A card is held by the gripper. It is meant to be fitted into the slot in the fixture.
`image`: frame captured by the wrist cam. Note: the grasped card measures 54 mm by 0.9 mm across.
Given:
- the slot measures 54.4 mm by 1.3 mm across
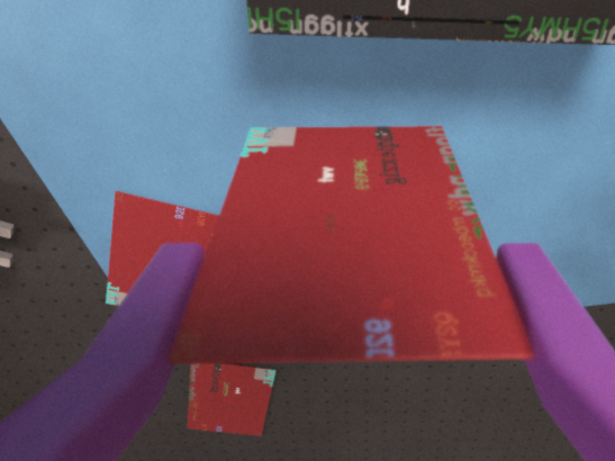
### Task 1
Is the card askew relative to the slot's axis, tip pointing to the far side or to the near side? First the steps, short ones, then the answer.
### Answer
If it were straight, the card would be seen about 32° from end-on
It's seen about 23° from end-on
Its back end leans 32 - 23 = 9° to the near side, so its tip points to the far side
So: Far side
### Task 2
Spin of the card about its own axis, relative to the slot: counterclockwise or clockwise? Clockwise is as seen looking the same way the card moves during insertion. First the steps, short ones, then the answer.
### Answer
Across its tip, its midline runs from (255, 128) to (436, 127)
Matched to the slot, that would run from (255, 125) to (436, 130)
So it's rolled about 2° counterclockwise
So: Counterclockwise
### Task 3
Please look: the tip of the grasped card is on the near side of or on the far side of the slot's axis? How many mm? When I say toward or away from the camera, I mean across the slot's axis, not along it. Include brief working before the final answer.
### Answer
Tip at (346, 127), slot at (431, 19)
Gap along the axis ≈ 32.4 mm
Pushed straight in, it lands at (346, 75)
Its miss has a component of 41.6 px to the far side
Scale that way ≈ 2.95 px/mm
Offset = 41.6 / 2.95 = 14.1 mm
So: 14.1 mm to the far side
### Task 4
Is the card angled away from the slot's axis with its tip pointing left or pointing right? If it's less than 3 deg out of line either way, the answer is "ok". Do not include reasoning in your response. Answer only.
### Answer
ok
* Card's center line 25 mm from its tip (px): (347, 168)
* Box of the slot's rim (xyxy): [346, 15, 516, 24]
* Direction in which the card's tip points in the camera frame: [-0.02, -0.50, 0.87]
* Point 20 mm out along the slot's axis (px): (439, 47)
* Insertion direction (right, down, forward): [0.00, -0.62, 0.78]
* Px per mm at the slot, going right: 3.3
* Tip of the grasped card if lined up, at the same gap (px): (446, 66)
